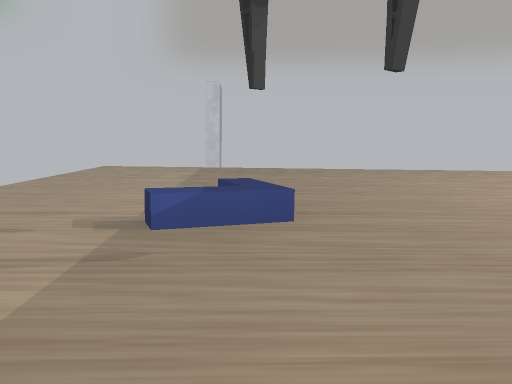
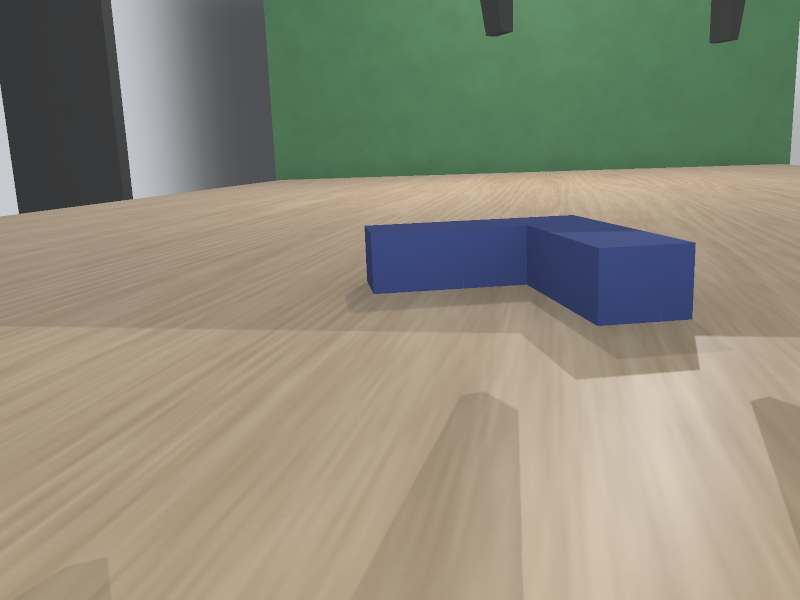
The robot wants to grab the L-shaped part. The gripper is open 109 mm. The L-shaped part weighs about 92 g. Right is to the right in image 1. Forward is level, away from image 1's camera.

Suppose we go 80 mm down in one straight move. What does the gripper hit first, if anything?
The L-shaped part
